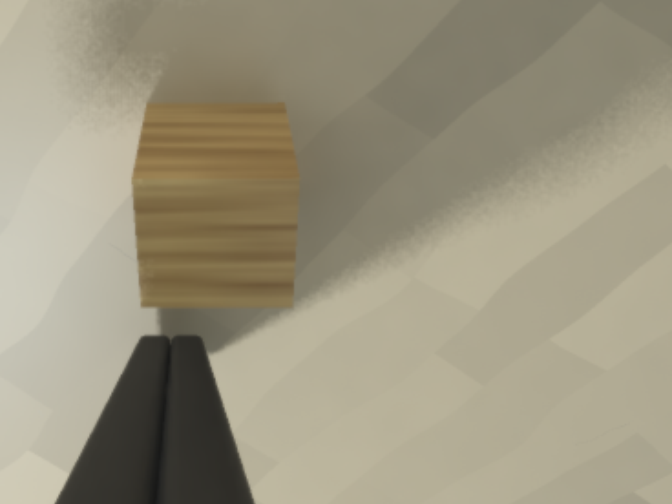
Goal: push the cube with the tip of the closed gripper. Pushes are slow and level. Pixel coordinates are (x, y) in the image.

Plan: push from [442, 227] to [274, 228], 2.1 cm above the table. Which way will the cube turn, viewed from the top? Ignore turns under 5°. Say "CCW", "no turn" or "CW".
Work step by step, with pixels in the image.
In the image, it goes mostly left.
The center of mass is at [216, 200]. Projected to the push's height, it's at [216, 227].
The push's line passes through the center of mass.
Pushing left, through the center of mass, slides it with almost no turn.
Answer: no turn
